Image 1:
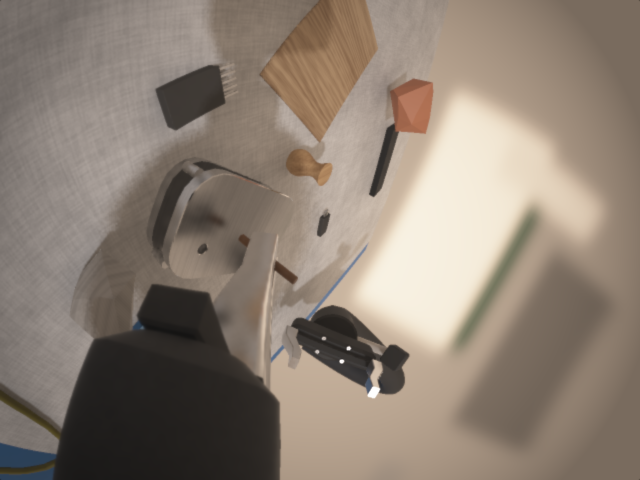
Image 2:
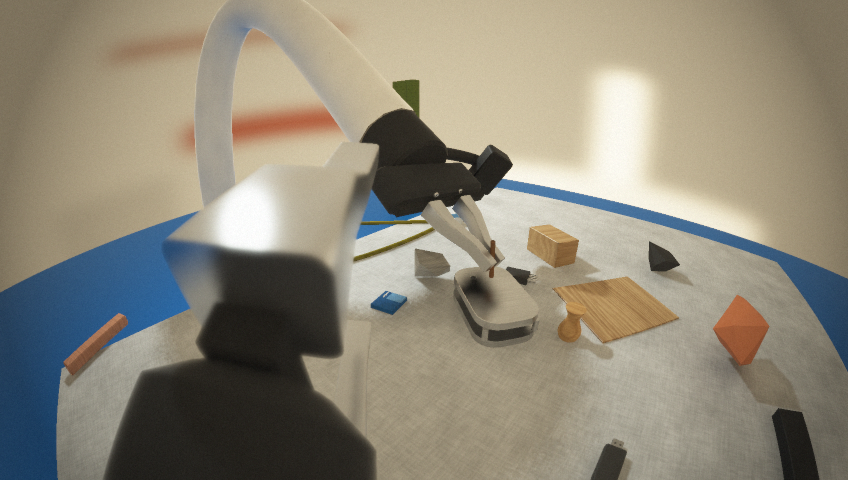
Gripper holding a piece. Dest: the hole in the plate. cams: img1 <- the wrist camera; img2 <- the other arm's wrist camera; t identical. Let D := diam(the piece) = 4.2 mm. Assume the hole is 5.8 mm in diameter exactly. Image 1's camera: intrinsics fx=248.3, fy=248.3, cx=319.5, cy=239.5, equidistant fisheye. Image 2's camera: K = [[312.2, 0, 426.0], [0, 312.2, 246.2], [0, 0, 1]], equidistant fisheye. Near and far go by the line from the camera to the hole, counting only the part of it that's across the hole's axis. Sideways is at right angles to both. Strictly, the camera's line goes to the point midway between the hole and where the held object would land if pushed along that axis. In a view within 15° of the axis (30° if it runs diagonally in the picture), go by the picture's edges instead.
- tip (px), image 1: [241, 237]
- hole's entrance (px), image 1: [202, 249]
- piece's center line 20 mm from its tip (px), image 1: [270, 261]
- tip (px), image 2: [491, 277]
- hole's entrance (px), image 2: [473, 277]
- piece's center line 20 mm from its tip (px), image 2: [492, 257]
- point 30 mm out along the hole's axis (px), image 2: [475, 247]
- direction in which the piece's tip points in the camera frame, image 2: [0.06, 0.88, 0.46]
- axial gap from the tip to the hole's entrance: 7.1 mm
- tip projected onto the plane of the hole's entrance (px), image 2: [490, 284]
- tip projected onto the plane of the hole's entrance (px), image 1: [231, 230]
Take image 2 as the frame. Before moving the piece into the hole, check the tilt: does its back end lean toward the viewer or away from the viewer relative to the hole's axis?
toward
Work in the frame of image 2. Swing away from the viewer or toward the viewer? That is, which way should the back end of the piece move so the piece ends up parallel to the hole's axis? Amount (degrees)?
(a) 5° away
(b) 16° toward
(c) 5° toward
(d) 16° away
a
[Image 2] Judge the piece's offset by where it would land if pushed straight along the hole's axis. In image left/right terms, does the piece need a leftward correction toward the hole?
Yes
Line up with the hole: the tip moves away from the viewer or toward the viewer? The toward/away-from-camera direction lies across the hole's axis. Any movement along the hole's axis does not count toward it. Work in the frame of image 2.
away
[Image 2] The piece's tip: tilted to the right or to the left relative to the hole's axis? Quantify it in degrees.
3° right
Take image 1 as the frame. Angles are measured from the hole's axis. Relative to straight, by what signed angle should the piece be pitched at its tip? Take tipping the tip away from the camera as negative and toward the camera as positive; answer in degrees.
-5°
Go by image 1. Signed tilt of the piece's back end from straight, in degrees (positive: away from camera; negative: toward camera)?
+5°
